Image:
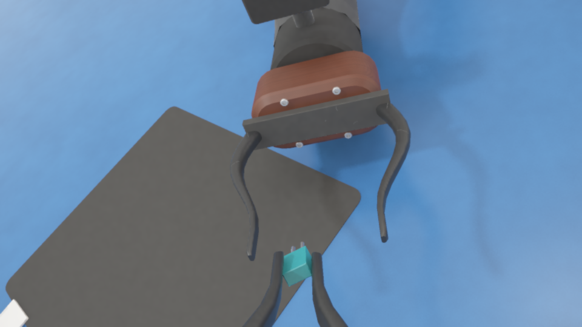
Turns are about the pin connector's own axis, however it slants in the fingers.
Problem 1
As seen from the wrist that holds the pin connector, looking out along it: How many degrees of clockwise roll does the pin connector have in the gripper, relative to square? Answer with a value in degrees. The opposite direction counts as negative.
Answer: -29

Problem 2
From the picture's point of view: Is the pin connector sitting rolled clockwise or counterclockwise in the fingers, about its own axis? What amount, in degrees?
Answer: Counterclockwise, 29 deg

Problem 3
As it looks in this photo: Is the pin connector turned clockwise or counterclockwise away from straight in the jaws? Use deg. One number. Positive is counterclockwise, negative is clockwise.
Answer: +29

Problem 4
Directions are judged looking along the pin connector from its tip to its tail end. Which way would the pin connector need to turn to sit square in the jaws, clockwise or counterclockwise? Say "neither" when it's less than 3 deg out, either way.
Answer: Counterclockwise
